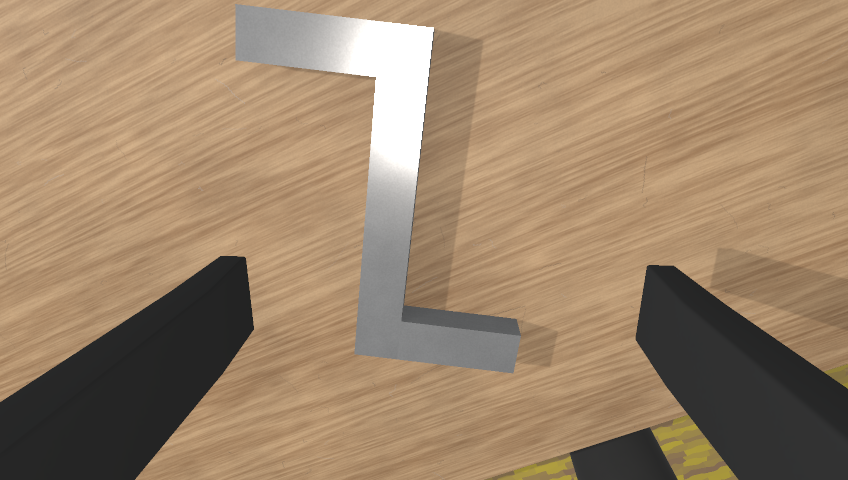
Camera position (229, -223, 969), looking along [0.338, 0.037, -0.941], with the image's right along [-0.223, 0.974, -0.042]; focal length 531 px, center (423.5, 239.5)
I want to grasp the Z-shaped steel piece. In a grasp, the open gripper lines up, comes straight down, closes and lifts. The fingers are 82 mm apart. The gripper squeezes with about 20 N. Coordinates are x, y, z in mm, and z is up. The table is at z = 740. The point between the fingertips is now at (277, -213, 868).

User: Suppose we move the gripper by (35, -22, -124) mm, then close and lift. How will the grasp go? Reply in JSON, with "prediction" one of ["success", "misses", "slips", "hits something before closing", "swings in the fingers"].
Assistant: {"prediction": "success"}
